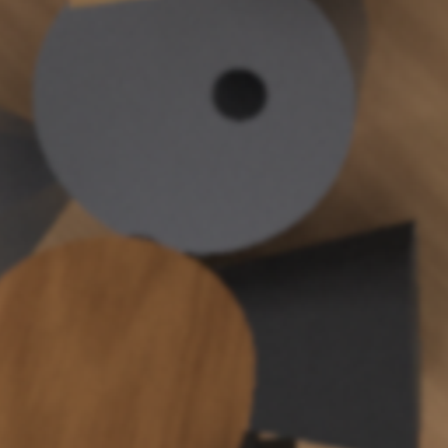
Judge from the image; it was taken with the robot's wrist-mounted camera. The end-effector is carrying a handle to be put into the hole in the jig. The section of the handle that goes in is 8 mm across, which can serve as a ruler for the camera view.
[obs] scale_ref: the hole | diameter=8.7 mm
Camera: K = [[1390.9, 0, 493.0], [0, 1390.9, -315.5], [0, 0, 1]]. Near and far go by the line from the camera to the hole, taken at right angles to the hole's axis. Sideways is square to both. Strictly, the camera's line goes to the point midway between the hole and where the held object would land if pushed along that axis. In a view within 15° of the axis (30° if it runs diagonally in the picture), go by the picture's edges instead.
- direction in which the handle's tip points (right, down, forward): [-0.11, -0.14, 0.98]
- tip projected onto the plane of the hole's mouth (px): (215, 87)
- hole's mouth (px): (239, 95)
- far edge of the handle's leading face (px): (124, 292)
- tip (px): (136, 263)
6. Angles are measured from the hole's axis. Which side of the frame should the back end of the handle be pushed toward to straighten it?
Left
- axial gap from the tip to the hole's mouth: 48 mm
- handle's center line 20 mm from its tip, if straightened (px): (87, 371)
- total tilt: 6.1°
